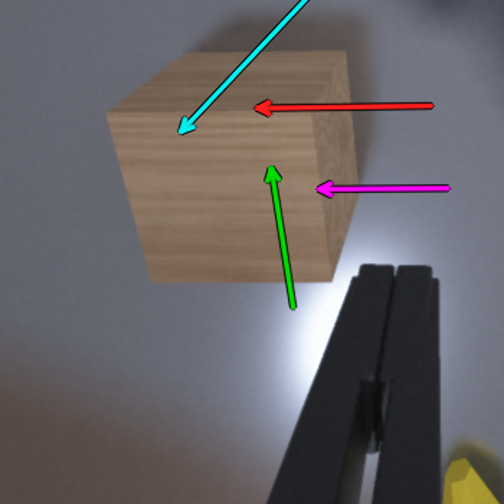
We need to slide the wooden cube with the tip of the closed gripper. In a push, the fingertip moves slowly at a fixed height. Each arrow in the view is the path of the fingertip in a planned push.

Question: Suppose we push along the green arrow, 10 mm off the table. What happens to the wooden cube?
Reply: It slides along with almost no turn.
